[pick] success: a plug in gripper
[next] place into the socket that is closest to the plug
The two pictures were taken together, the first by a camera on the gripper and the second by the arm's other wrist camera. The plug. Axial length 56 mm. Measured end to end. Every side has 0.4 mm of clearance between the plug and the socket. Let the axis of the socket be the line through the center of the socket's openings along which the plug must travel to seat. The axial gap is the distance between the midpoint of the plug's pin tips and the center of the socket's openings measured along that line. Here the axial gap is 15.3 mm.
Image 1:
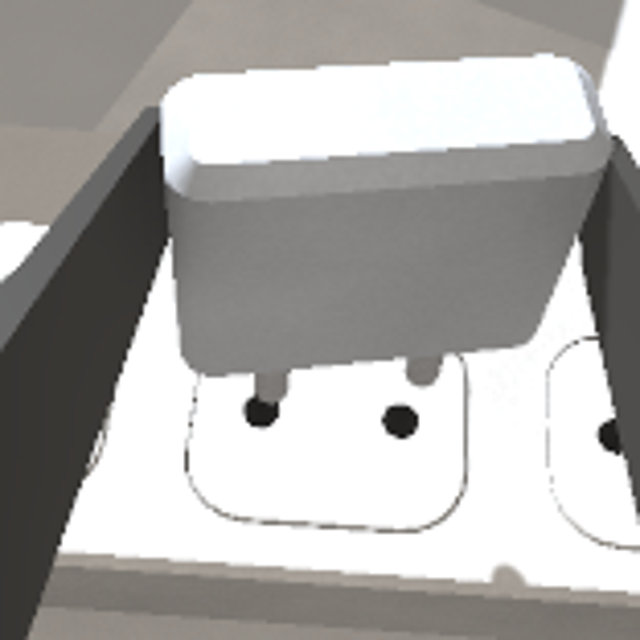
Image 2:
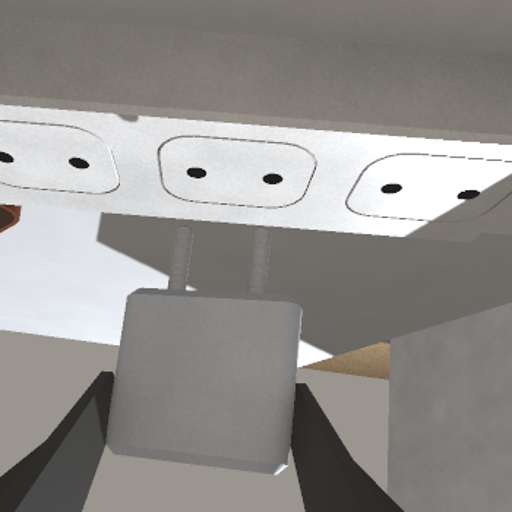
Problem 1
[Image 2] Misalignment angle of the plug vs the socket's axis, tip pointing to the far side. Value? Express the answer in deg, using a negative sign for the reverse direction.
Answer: 0.1

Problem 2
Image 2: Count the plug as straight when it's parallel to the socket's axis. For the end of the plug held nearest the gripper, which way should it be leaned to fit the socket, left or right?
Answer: right

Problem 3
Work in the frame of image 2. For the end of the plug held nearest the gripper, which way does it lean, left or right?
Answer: left

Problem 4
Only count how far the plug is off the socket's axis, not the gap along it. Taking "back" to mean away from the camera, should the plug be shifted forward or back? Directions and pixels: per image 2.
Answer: back

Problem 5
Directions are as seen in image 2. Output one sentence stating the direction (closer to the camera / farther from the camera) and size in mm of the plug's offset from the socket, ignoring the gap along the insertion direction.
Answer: The plug is 1.9 mm closer to the camera.

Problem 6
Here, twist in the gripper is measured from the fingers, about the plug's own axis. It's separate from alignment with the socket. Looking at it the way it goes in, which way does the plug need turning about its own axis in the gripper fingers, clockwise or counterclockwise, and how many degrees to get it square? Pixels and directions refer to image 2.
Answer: 11.5° clockwise

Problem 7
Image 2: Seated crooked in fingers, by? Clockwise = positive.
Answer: -11.5°

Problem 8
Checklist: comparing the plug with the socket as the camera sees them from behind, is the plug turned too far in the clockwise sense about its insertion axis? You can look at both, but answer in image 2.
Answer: No

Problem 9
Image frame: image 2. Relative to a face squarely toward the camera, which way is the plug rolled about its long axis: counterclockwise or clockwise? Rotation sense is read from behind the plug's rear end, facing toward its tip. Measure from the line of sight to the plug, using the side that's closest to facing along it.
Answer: counterclockwise

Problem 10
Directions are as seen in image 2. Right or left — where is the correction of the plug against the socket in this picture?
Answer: Right
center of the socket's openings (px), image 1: (331, 415)
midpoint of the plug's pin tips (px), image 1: (347, 380)
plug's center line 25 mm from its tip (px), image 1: (363, 281)
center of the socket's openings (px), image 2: (234, 175)
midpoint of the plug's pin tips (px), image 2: (223, 229)
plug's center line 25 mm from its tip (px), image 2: (211, 329)
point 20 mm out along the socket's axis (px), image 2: (228, 251)
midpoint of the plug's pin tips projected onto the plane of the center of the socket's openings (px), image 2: (227, 171)
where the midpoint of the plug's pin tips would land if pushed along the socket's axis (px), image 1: (343, 430)
